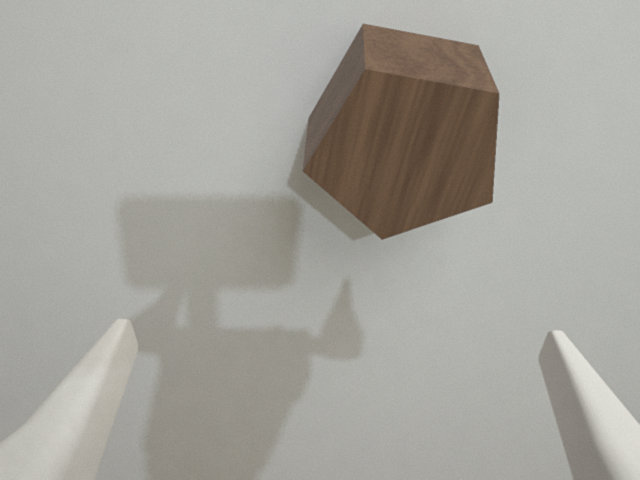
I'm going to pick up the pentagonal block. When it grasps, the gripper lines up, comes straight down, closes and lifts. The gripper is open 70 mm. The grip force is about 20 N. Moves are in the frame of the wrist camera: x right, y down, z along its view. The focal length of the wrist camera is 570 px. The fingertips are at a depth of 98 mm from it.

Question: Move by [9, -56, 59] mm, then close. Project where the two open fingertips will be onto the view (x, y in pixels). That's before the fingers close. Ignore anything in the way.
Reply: [236, 96] and [491, 100]

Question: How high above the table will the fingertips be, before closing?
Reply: 41 mm

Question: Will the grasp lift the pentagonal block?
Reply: No.
